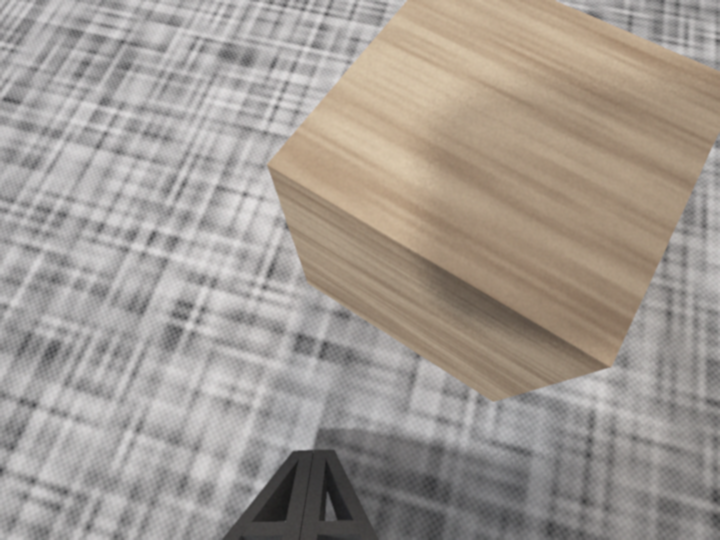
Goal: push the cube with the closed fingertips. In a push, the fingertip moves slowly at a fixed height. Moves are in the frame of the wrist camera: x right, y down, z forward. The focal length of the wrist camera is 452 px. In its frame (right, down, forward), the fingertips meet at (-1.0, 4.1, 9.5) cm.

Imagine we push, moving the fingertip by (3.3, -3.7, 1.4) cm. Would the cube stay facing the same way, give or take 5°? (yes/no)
no

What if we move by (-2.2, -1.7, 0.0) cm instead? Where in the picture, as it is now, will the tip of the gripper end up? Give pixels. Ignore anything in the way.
(210, 385)

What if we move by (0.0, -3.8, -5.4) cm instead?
(256, 300)
